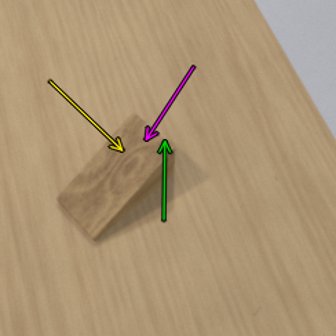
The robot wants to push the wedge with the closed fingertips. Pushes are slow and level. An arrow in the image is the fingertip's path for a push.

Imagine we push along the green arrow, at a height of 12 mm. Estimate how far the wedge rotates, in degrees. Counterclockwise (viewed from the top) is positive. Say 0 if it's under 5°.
37
